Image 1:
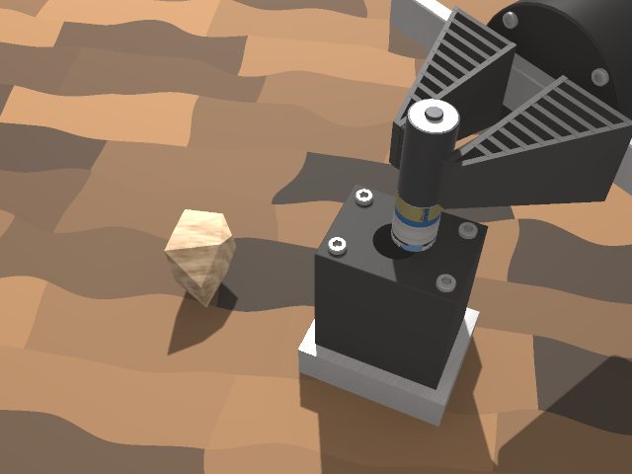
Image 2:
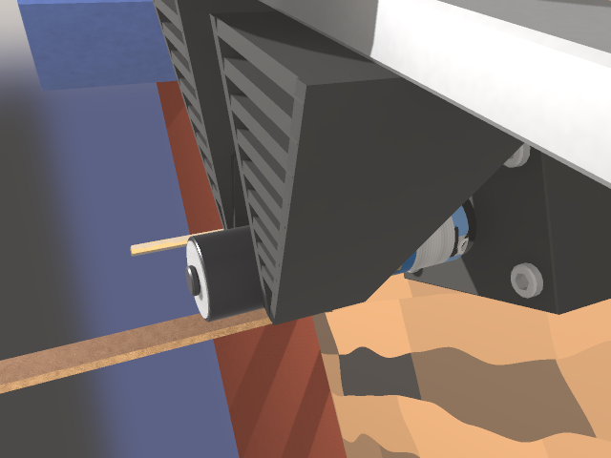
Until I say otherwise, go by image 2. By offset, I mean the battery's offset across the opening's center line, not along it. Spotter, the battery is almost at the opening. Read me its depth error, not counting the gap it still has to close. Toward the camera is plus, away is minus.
+5.3 mm
